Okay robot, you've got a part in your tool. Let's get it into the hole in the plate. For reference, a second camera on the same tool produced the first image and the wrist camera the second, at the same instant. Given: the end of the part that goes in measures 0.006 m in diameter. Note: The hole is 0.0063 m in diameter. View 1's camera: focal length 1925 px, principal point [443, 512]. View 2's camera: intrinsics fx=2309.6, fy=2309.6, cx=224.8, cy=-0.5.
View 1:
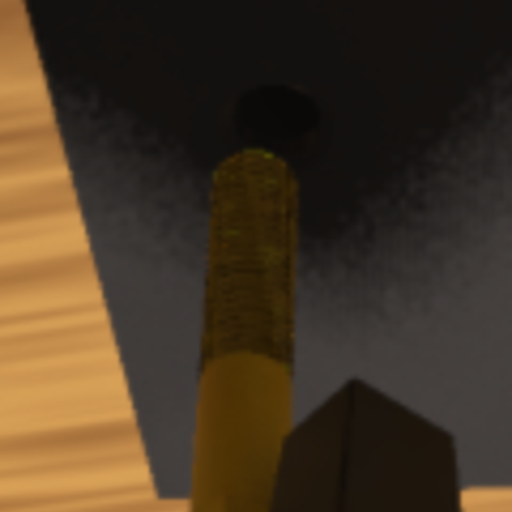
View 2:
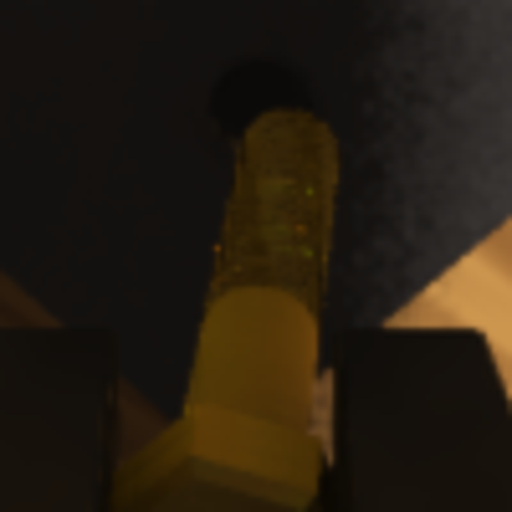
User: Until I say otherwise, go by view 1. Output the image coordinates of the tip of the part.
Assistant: [254, 184]
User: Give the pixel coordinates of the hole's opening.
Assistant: [276, 128]
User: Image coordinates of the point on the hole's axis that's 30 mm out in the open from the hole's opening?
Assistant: [239, 433]
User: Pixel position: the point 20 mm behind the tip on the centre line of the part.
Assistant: [246, 369]
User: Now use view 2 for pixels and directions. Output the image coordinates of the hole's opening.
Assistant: [260, 115]
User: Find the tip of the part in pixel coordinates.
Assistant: [289, 153]
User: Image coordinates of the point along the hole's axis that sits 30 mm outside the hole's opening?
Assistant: [269, 369]
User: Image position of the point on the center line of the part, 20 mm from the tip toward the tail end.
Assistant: [262, 320]
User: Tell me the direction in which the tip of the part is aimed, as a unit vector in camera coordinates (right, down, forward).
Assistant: [0.09, -0.36, 0.93]
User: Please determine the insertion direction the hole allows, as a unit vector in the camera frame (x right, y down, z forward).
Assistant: [0.00, -0.36, 0.93]
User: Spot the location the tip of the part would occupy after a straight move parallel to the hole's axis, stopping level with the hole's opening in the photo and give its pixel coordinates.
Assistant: [287, 119]
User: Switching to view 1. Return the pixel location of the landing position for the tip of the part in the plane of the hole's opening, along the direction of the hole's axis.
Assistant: [260, 140]
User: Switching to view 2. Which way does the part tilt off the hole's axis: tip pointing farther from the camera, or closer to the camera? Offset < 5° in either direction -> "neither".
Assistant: neither
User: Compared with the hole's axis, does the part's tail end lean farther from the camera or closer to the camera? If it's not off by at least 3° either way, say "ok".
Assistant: ok
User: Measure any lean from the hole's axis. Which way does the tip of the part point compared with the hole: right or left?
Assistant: Right
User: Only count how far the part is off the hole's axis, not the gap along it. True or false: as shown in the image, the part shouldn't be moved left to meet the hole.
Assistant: False
